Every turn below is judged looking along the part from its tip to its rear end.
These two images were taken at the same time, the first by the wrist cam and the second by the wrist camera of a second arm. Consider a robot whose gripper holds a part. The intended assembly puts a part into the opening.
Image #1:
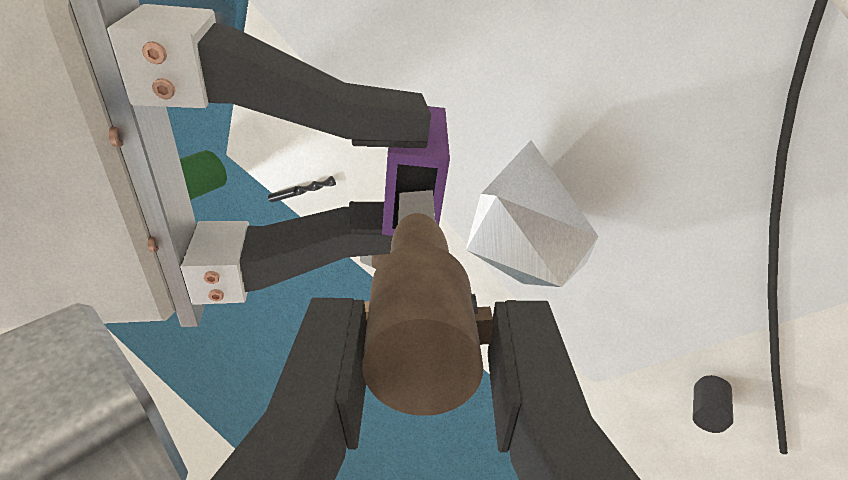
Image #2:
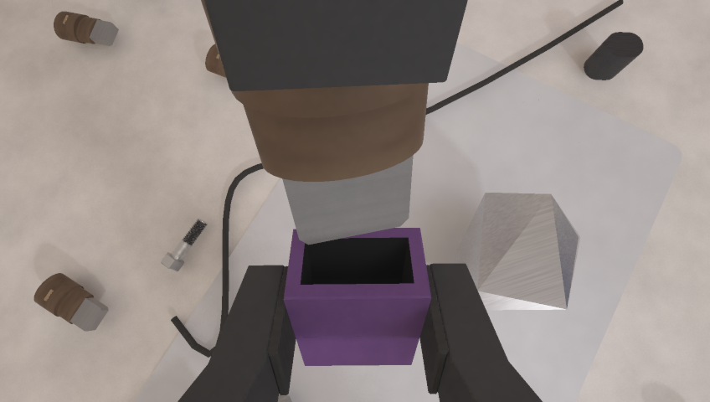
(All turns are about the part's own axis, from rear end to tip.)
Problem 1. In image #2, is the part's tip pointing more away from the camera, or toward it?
Away

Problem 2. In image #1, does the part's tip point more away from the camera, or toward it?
Away

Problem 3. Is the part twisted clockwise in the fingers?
Yes

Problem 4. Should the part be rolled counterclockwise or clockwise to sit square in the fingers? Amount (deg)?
5.0 degrees counterclockwise
